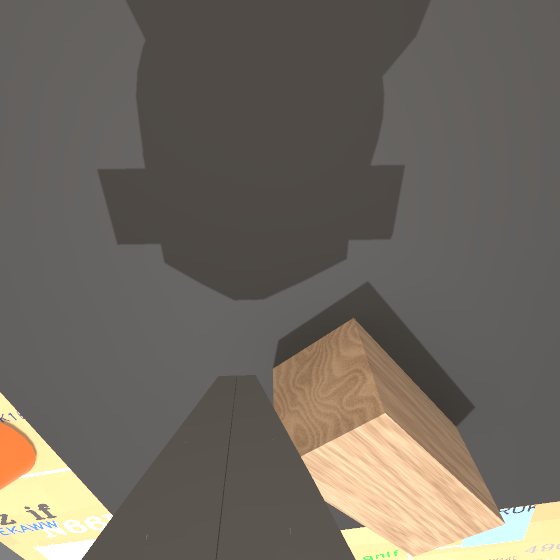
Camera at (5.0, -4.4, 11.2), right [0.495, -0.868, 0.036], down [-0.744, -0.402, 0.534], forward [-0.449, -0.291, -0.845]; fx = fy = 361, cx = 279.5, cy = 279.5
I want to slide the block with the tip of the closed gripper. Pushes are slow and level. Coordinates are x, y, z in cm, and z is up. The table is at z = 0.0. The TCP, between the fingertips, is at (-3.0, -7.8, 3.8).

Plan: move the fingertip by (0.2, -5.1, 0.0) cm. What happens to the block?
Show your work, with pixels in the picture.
The push goes from (239, 391) to (377, 434).
In the picture, it goes mostly right.
The center of mass is at (385, 443). Projected to the push's height, it's at (396, 480).
The push's line passes above the center of mass.
Pushing right, above the center of mass, turns it clockwise.
Answer: It slides, and turns clockwise by about 10° (seen from above).
